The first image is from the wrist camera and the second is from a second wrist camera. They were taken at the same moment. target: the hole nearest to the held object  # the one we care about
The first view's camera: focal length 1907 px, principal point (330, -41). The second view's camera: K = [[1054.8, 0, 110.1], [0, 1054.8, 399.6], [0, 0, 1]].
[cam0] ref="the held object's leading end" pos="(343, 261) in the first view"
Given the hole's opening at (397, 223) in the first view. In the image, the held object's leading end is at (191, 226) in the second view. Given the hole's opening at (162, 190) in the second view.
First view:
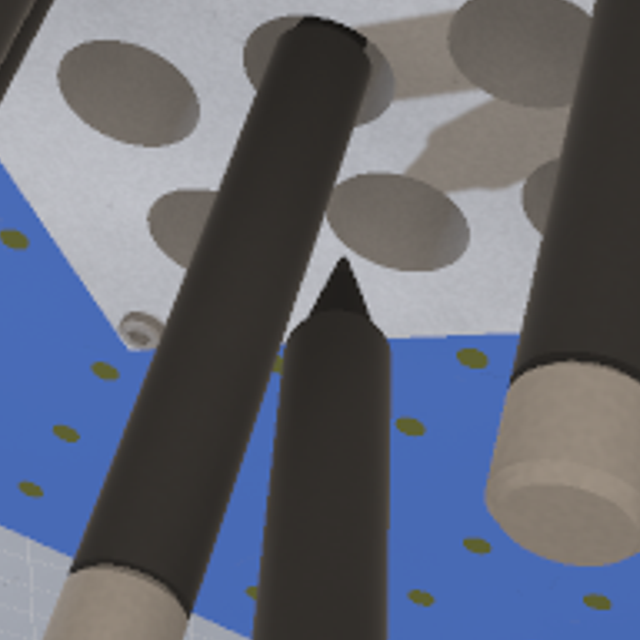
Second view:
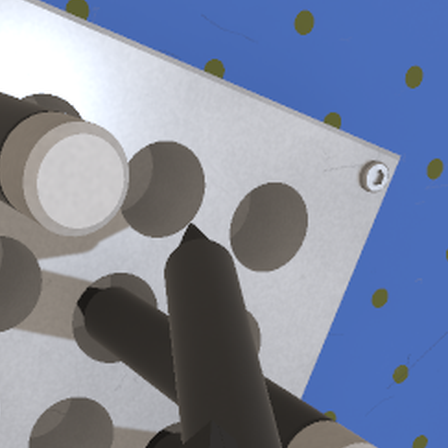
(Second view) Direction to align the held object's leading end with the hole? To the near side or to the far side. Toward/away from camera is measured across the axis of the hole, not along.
Near side
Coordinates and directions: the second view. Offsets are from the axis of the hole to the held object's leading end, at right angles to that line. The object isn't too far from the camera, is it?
Yes, it is.
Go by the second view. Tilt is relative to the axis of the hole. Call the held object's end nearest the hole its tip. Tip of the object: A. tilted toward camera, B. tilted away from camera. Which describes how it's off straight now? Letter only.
B
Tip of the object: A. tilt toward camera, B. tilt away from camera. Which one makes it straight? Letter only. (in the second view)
A
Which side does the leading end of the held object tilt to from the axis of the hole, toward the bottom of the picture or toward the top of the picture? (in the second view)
Up
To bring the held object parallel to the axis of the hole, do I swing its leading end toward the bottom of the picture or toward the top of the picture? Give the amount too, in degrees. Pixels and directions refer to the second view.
17° down
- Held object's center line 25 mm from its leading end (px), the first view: (335, 390)
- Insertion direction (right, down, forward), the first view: [0.25, -0.66, 0.71]
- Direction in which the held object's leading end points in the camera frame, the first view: [0.04, -0.35, 0.94]
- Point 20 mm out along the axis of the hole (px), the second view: (219, 213)
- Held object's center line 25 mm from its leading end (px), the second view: (202, 288)
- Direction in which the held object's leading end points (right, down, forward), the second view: [0.00, -0.51, 0.86]
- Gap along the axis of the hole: 8.5 mm
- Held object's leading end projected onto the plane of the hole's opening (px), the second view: (168, 215)
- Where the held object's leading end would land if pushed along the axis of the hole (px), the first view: (362, 202)
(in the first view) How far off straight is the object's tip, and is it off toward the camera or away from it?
24°, away from the camera
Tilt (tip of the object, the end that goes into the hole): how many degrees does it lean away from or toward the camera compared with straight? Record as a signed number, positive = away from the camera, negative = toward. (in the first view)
24°
